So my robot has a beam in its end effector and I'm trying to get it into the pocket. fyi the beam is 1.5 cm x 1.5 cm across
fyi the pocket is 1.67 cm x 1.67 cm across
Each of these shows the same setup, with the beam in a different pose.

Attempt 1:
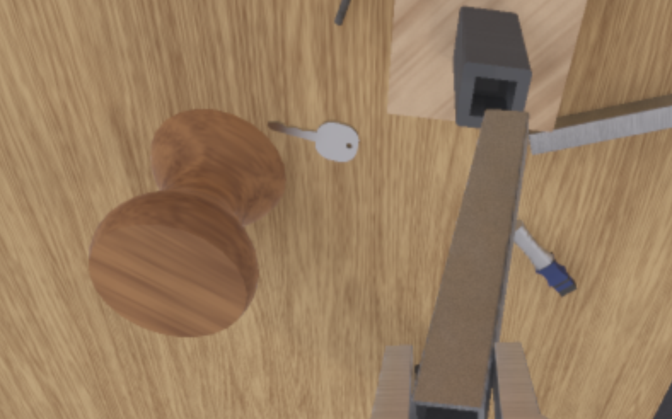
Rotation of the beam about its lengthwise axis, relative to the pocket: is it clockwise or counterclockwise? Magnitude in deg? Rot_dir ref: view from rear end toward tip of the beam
9° counterclockwise

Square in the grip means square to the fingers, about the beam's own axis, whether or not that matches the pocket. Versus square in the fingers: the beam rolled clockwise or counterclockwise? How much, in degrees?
0°

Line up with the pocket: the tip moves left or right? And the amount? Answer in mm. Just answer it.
3 mm left

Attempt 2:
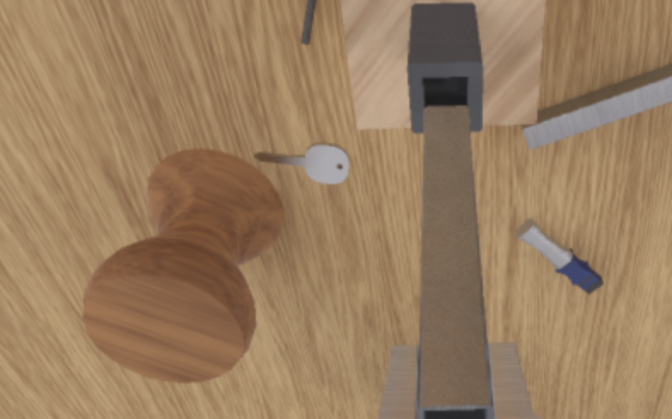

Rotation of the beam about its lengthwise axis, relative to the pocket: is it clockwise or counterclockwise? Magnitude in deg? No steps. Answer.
0°

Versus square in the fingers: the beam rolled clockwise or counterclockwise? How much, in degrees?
0°

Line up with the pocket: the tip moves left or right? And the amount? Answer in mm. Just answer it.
0 mm
